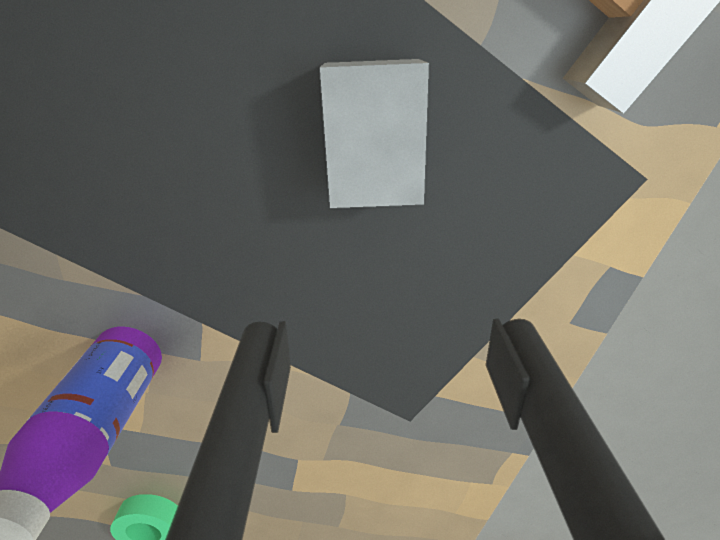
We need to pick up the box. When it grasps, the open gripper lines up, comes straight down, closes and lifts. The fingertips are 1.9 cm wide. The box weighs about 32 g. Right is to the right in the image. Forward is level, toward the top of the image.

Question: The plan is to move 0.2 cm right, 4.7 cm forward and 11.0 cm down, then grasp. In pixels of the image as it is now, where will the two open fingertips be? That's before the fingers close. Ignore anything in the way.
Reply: (314, 132) and (446, 131)

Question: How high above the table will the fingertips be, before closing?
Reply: 3.3 cm

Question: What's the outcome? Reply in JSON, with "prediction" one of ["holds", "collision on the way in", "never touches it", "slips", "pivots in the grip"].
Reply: {"prediction": "holds"}

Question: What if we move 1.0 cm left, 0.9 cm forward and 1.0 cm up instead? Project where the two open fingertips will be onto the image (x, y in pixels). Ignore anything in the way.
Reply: (247, 342) and (468, 340)

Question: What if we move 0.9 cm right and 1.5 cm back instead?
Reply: (318, 380) and (508, 377)

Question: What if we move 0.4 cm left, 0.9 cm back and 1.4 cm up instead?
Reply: (270, 395) and (482, 392)

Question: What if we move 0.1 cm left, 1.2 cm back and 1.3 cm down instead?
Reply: (293, 347) and (471, 345)
